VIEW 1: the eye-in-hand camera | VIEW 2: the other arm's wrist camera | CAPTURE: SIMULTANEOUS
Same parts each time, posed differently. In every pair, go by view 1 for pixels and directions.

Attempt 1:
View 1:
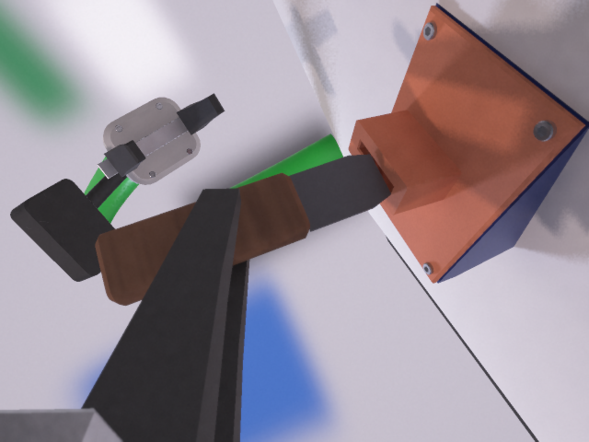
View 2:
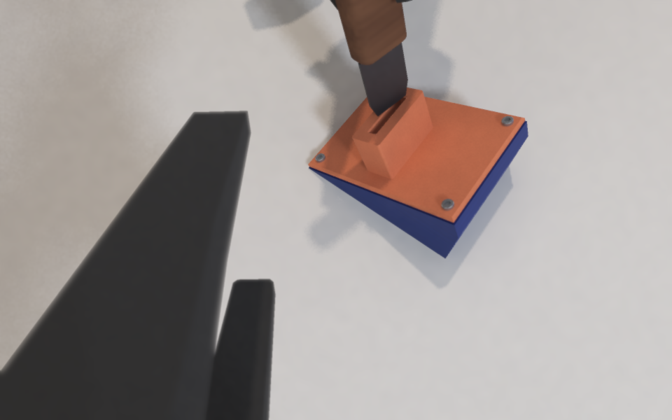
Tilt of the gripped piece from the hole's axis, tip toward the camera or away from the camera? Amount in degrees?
toward, 6.5 deg
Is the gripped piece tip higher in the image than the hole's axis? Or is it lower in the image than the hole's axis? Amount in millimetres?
lower, 3.3 mm
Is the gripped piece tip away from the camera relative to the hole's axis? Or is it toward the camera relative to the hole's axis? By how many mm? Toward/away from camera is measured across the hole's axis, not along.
toward, 3.8 mm
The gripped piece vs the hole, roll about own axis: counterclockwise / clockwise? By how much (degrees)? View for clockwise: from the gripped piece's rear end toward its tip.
clockwise, 14.4 deg
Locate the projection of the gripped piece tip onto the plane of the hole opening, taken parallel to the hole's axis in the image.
(381, 173)

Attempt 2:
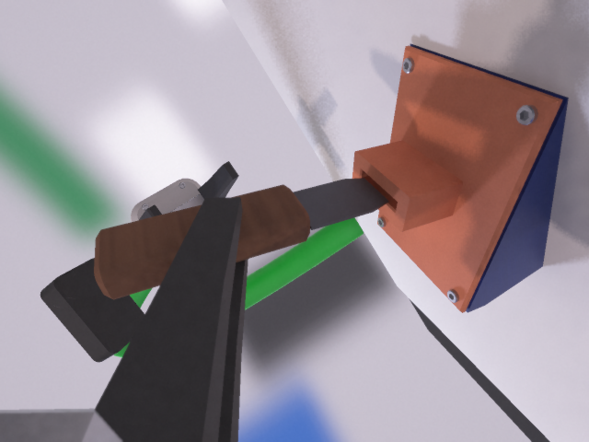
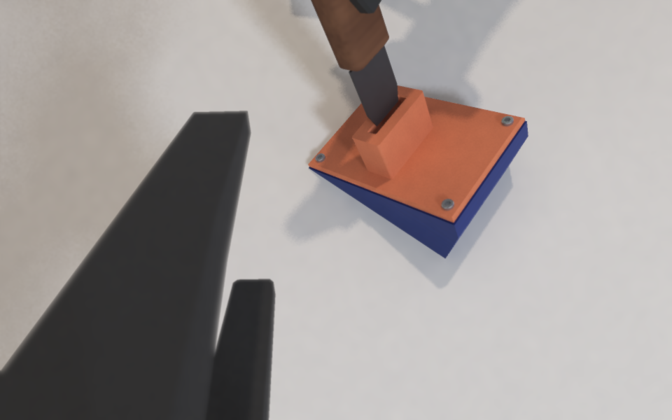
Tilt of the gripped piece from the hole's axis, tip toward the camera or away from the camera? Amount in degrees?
0.0 deg
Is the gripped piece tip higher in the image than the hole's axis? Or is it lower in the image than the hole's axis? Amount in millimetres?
0.0 mm
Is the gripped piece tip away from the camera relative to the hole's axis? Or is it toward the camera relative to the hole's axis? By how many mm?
0.0 mm
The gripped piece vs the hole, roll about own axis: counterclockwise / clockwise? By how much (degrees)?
0.0 deg
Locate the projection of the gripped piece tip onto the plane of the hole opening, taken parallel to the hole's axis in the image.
(376, 189)
